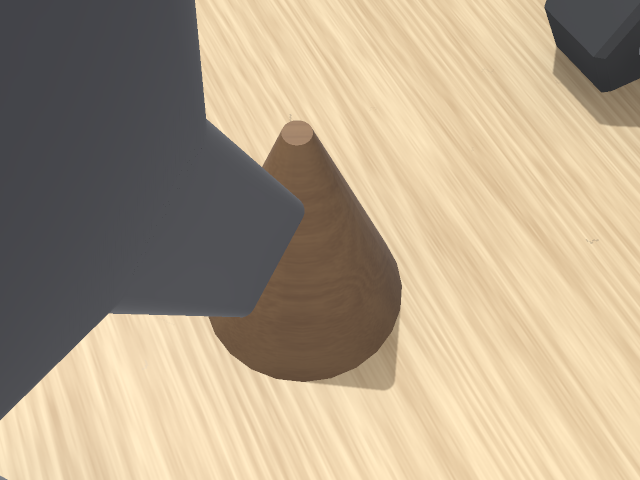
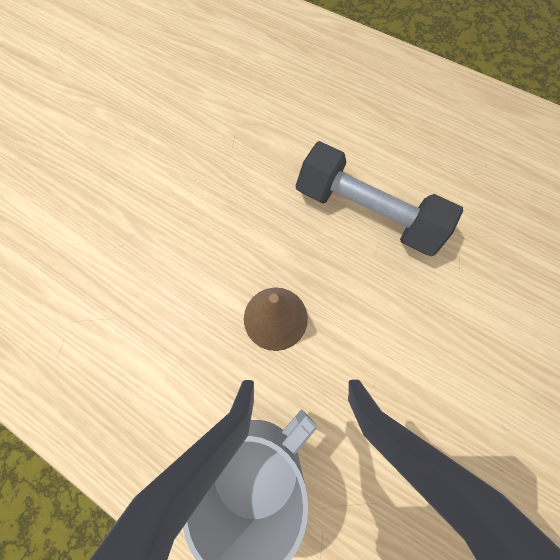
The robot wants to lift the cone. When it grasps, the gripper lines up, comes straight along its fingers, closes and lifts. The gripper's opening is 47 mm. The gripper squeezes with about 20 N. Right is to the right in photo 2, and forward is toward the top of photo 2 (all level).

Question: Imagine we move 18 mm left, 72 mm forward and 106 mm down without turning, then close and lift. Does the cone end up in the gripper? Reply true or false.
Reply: true
